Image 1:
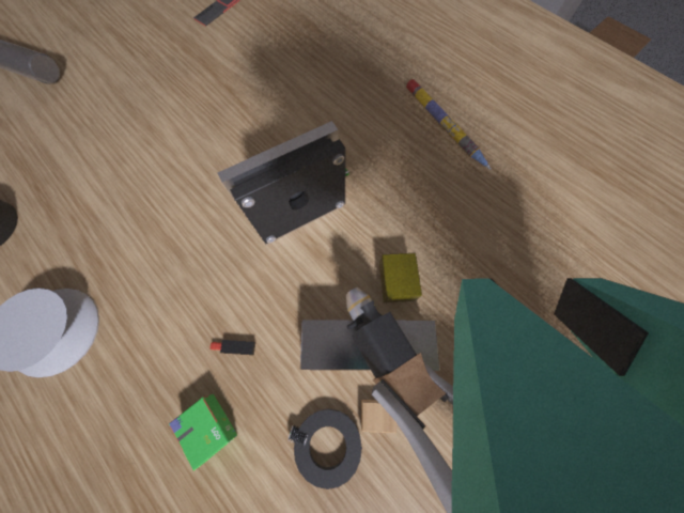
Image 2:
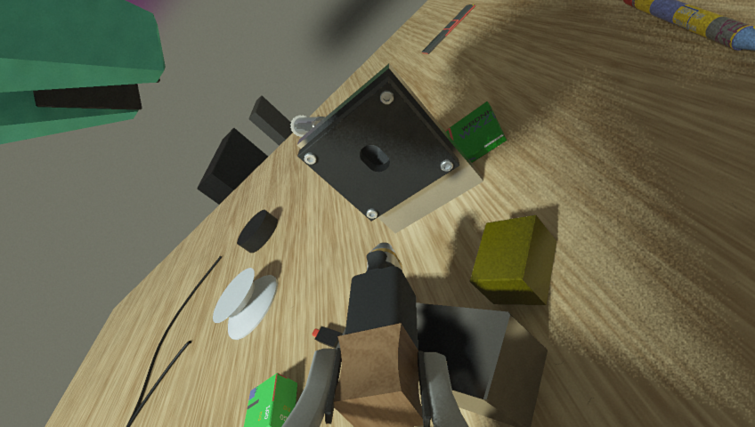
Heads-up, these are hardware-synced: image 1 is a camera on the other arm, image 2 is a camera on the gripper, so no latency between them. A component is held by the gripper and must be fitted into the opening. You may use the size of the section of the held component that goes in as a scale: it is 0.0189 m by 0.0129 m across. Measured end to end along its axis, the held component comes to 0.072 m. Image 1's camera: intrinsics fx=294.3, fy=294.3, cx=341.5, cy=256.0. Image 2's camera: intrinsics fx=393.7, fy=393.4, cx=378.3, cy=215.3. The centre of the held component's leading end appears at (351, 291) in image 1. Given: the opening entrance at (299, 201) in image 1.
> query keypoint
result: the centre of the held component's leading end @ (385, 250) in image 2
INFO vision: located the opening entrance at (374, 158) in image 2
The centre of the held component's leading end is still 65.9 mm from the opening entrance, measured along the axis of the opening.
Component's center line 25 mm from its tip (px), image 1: (373, 328)
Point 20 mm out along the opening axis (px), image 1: (313, 225)
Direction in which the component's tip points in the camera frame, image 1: [-0.49, -0.82, 0.30]
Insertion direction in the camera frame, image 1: [-0.49, -0.82, 0.29]
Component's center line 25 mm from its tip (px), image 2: (384, 294)
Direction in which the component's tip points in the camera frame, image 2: [0.04, -0.64, 0.77]
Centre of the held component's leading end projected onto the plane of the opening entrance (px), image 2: (387, 168)
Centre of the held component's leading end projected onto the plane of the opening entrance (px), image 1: (303, 207)
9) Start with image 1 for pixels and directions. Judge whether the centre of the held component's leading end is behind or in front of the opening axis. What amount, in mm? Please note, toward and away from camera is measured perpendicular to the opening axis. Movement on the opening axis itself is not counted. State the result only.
10 mm behind
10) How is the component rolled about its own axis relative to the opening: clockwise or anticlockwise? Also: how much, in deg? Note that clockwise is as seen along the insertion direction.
18° clockwise
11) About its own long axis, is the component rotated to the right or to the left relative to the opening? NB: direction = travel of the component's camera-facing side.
Right
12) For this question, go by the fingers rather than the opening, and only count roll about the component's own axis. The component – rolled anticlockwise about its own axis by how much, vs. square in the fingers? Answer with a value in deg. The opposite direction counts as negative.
+24
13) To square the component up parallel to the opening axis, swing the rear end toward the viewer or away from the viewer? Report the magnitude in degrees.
1° away
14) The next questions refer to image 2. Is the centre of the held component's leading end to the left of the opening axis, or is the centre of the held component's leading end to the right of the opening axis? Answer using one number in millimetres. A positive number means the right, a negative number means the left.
+8
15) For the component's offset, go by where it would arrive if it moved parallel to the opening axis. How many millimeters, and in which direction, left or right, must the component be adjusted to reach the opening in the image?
8 mm, left
